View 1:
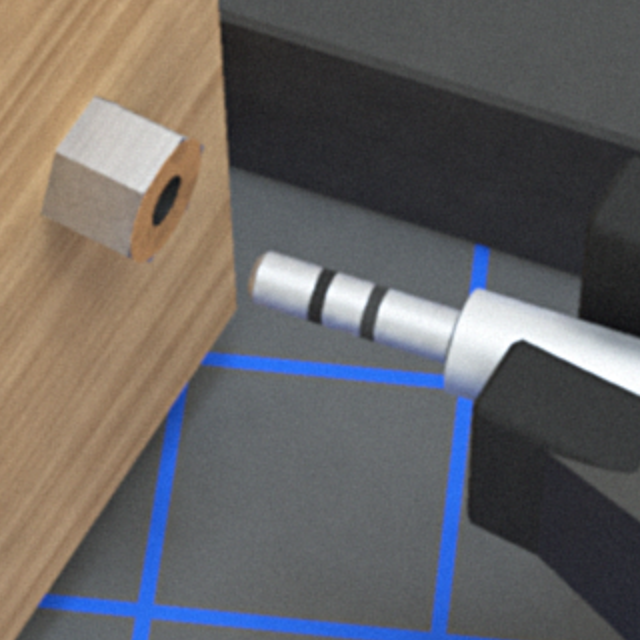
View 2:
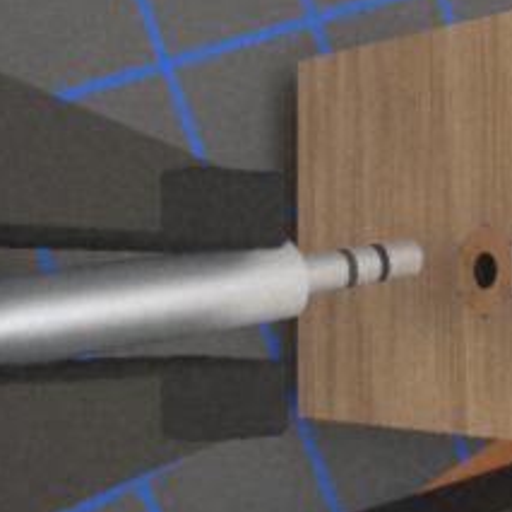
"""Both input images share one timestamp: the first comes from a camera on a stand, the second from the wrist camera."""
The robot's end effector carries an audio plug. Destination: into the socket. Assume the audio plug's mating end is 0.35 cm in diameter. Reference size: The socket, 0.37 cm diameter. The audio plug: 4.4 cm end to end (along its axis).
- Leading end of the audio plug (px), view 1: (254, 275)
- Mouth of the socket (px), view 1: (166, 200)
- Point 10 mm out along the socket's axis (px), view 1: (302, 266)
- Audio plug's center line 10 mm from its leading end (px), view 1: (402, 321)
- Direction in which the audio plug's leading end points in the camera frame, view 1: [-0.94, -0.30, 0.15]
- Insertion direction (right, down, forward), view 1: [-0.88, -0.43, 0.21]
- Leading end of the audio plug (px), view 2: (415, 256)
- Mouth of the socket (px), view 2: (485, 270)
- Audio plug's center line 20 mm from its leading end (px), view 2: (223, 287)
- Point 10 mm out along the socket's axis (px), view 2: (401, 268)
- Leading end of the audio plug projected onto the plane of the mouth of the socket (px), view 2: (474, 258)
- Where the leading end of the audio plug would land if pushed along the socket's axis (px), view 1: (157, 227)
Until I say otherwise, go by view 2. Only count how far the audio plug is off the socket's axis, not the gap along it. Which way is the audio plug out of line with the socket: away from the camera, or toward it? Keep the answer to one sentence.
It is out of line away from the camera.
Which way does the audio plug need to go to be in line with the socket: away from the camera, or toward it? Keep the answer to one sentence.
It needs to go toward the camera.
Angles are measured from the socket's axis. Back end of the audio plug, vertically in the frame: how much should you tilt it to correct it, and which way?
9°, up
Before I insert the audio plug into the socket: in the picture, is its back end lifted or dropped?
Dropped
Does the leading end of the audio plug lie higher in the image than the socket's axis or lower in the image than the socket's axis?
Higher
